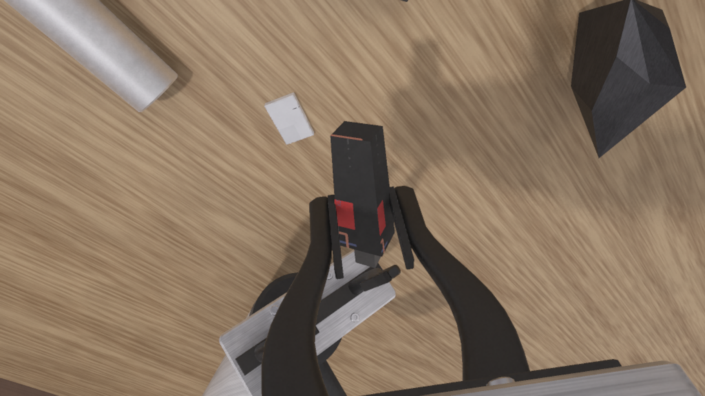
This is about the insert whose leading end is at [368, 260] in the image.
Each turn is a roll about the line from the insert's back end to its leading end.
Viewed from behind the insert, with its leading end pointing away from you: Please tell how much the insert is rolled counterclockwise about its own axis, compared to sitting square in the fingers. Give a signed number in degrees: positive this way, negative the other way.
-30
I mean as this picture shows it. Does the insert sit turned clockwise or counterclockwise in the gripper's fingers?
clockwise
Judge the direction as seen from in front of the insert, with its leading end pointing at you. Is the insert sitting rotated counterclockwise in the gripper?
yes
